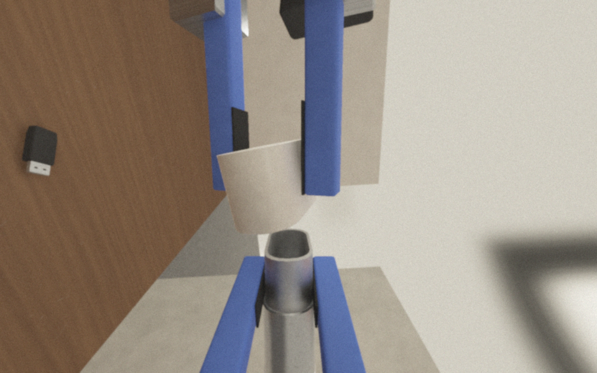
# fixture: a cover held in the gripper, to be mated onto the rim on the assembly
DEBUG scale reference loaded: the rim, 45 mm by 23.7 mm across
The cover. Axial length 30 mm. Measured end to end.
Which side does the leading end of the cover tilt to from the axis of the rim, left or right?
Right

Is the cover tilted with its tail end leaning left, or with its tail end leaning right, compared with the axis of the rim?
Left

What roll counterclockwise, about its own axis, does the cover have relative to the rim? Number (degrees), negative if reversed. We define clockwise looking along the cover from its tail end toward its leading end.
-21.8

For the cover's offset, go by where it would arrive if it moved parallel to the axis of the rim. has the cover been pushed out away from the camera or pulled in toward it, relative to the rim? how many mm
pulled in toward the camera, 14.7 mm

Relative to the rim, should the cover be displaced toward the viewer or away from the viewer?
Away from the viewer

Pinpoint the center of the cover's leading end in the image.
(280,210)

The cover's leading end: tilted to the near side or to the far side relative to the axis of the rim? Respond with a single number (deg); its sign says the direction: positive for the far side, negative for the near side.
+4.6

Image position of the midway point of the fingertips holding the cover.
(273,191)

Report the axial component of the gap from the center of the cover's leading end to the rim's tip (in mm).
21.0

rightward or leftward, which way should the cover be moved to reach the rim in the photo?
rightward

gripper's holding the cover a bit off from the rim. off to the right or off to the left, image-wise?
to the left

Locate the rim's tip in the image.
(288,241)

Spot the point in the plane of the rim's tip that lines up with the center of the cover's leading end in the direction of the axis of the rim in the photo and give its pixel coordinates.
(281,253)

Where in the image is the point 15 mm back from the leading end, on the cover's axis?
(274,178)

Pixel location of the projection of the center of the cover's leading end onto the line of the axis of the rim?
(288,203)

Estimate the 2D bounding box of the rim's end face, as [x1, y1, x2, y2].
[264, 228, 312, 261]

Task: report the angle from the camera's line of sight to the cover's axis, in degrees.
72.3

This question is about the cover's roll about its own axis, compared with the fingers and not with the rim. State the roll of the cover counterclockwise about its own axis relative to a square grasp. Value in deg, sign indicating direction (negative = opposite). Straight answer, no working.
+0.5

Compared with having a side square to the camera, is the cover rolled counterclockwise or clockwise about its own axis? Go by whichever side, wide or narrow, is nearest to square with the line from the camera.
Clockwise
